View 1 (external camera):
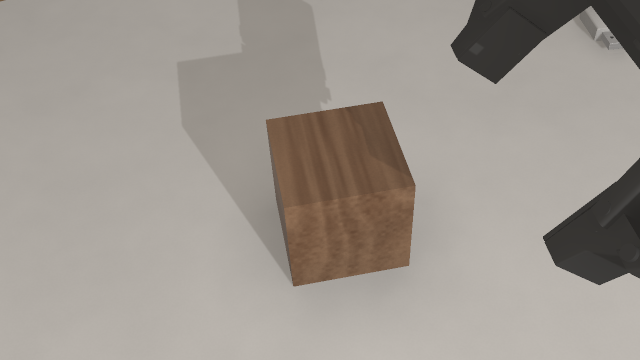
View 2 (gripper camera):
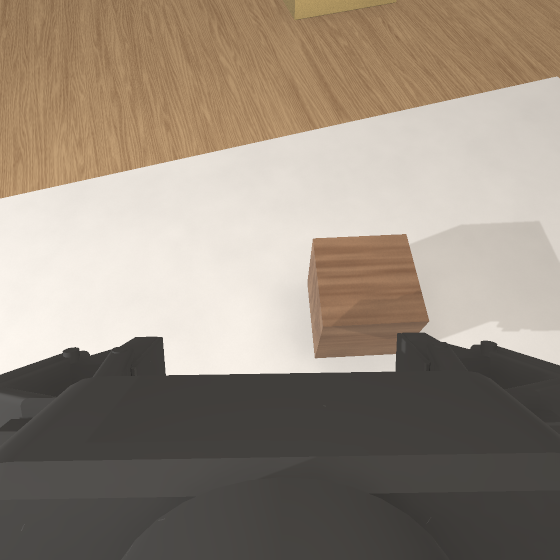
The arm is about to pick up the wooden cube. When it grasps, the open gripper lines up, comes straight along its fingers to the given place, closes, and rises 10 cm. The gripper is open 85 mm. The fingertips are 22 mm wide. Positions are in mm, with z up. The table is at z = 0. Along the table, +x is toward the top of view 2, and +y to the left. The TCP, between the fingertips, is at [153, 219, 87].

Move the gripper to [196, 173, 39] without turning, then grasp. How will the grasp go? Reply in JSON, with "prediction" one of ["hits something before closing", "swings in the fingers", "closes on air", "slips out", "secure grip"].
{"prediction": "secure grip"}

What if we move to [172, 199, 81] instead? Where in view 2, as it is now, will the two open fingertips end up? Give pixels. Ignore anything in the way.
[225, 322] and [433, 319]

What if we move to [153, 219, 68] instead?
[176, 376] and [382, 373]

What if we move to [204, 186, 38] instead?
[263, 296] and [417, 293]

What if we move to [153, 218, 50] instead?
[188, 386] and [374, 383]
